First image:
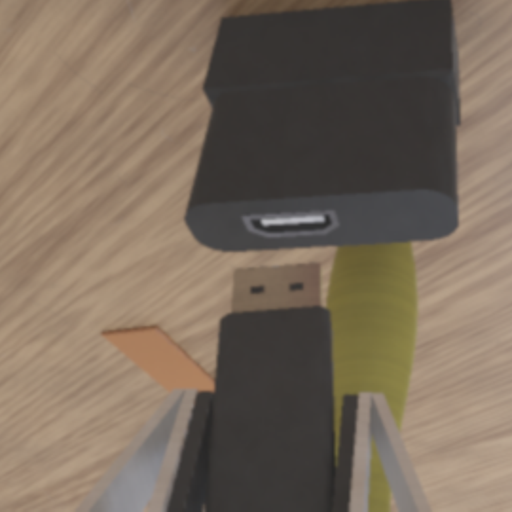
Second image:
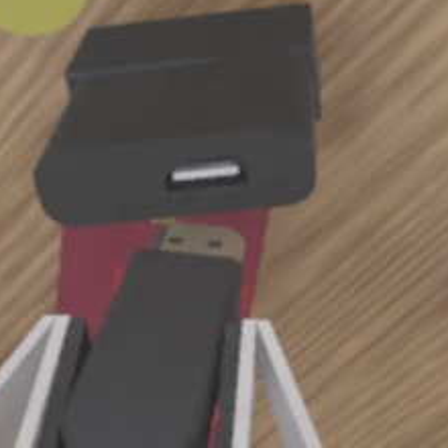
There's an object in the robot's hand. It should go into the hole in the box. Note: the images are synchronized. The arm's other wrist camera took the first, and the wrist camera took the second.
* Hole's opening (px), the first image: (292, 224)
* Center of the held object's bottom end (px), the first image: (278, 271)
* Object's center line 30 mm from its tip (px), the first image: (273, 463)
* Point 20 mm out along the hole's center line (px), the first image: (277, 331)
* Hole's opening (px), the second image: (205, 176)
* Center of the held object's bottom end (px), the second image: (201, 235)
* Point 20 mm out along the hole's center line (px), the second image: (190, 256)
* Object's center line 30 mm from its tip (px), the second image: (149, 393)
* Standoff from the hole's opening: 11 mm
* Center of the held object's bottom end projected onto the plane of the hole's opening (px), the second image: (209, 191)
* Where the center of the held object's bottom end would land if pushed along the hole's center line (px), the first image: (287, 214)

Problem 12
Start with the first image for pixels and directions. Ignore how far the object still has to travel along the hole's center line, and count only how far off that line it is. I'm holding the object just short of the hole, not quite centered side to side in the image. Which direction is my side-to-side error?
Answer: Leftward.

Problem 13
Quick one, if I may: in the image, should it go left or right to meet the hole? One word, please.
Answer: right

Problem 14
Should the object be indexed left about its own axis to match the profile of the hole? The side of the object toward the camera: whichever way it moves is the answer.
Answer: Yes

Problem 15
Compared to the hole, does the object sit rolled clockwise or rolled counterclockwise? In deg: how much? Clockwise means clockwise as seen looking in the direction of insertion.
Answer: Clockwise, 9°

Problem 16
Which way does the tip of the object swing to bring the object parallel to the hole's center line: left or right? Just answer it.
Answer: Right

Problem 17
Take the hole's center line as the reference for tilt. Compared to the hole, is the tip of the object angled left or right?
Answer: Left.

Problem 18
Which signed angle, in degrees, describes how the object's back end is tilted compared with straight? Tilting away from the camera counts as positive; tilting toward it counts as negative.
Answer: -2°

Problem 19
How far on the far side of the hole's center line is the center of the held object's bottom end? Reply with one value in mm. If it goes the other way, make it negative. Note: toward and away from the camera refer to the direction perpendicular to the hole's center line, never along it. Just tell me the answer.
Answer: -3

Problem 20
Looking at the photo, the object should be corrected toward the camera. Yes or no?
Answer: No

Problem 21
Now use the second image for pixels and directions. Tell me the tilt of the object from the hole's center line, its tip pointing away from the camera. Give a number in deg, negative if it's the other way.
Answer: -2

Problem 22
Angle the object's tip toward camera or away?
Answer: away
